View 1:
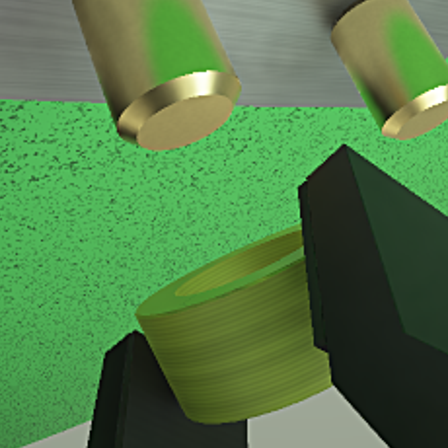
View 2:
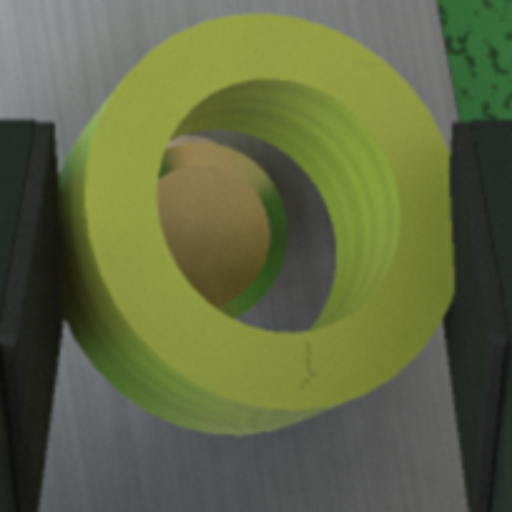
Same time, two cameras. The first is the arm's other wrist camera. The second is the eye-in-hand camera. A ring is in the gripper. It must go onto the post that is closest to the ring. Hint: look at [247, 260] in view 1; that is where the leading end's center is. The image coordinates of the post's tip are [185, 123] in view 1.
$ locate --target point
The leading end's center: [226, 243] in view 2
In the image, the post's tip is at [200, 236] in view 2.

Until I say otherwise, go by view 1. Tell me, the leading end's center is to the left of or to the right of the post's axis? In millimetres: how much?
right, 0.3 mm

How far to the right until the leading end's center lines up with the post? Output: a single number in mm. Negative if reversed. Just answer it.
-0.3

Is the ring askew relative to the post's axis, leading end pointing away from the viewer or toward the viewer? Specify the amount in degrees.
toward, 22.0 deg

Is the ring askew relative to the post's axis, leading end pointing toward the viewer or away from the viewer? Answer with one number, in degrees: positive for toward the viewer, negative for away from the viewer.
22.0

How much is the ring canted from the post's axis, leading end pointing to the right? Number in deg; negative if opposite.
-0.9

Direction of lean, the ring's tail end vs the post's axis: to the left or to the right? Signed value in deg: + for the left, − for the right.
-0.9

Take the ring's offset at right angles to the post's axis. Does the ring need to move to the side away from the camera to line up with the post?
No

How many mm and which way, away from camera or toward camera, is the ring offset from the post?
1.3 mm away from the camera.
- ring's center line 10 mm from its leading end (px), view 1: [283, 333]
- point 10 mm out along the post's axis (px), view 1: [214, 192]
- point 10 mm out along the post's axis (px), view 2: [209, 247]
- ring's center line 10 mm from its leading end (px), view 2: [265, 213]
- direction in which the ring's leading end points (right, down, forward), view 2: [-0.31, 0.42, 0.85]
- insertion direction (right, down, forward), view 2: [-0.12, 0.12, 0.99]
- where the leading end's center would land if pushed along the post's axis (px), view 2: [205, 222]
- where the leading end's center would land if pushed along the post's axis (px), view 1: [189, 126]

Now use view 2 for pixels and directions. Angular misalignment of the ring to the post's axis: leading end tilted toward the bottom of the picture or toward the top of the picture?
down

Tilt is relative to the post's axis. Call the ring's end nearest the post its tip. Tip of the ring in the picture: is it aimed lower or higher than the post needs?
lower

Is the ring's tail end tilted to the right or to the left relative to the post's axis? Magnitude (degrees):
right, 11.7 deg

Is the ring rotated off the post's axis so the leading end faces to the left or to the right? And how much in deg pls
left, 11.7 deg
